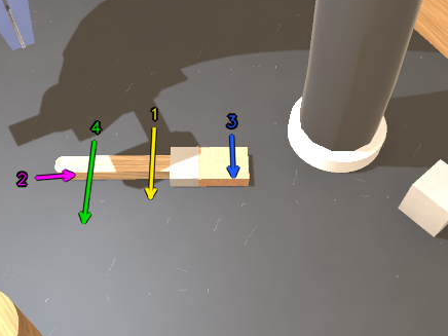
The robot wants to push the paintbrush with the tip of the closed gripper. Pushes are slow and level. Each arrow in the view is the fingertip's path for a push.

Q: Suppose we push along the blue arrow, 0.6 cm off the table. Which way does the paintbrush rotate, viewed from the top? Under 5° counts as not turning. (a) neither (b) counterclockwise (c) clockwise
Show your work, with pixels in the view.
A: The push goes from (231, 135) to (233, 175).
In the view, it goes mostly down.
The center of mass is at (166, 166).
The push's line passes right of the center of mass.
Pushing down, right of the center of mass, turns it clockwise.
Answer: c
